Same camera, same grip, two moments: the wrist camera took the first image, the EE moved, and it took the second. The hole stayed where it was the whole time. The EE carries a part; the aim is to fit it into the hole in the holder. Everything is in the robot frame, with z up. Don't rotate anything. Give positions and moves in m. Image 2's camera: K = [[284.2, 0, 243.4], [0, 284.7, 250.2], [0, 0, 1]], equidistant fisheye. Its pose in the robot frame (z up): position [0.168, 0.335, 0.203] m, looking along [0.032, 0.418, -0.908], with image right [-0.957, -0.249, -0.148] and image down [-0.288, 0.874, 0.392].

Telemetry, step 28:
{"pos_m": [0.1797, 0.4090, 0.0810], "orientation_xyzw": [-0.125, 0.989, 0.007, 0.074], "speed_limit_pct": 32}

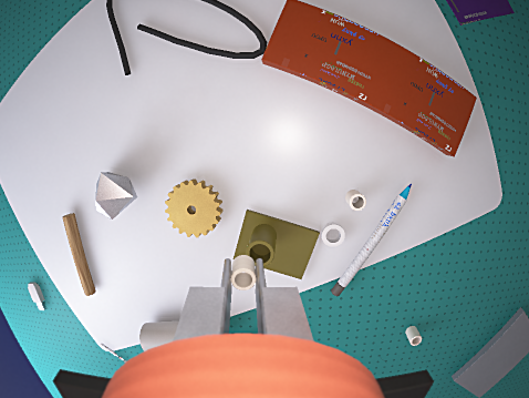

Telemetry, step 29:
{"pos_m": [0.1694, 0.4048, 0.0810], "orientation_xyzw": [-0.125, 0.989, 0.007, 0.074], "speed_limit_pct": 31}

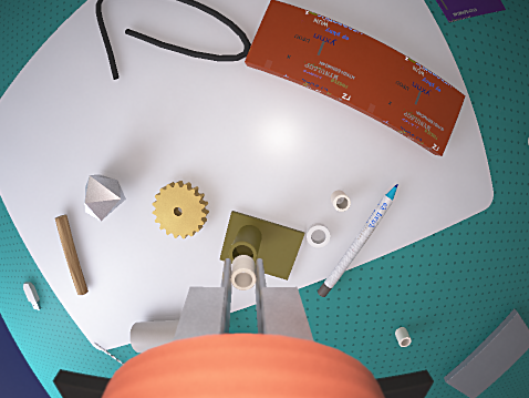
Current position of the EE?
[0.1694, 0.4048, 0.0810]
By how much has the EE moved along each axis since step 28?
[-0.0103, -0.0042, 0.0000]
